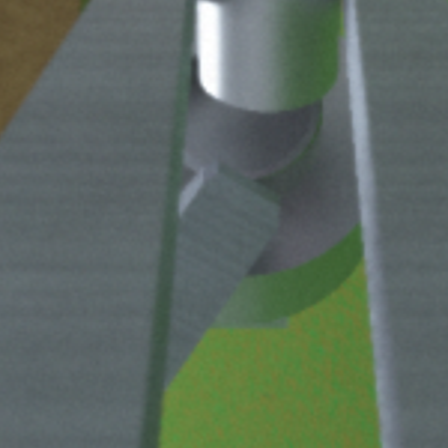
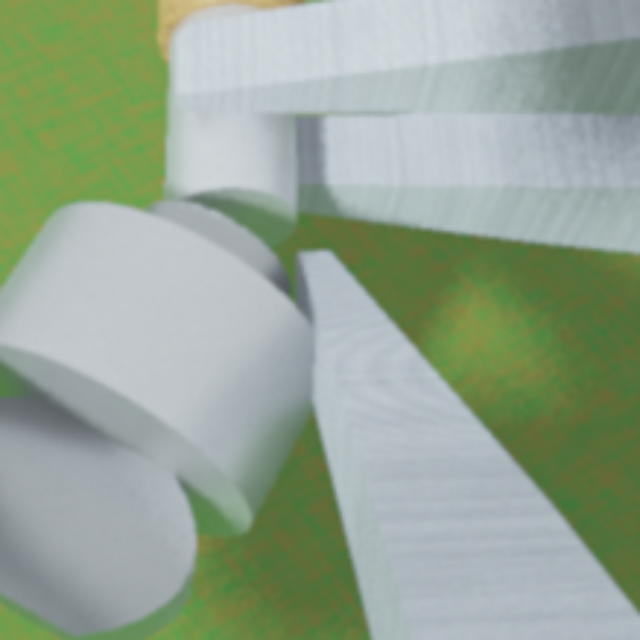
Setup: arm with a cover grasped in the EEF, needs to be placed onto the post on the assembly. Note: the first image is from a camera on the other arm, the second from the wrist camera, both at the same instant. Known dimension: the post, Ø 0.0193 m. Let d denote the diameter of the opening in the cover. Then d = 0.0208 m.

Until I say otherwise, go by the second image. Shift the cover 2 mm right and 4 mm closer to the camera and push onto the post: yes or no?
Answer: No. That move goes the wrong way. Swing the cover's tail end 27° right, pivoting on its leading end. Move the cover 2 mm right and 4 mm farther from the camera. Then push it straight on.
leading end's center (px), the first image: (240, 104)
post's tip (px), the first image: (269, 68)
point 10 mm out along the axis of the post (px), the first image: (269, 125)
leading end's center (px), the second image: (215, 255)
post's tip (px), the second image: (230, 222)
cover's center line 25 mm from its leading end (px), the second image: (128, 399)
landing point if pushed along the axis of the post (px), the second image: (216, 207)
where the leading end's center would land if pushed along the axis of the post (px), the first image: (239, 59)

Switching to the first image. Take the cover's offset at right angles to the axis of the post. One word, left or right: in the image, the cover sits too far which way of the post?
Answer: left

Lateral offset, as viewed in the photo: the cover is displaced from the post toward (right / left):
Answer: Left
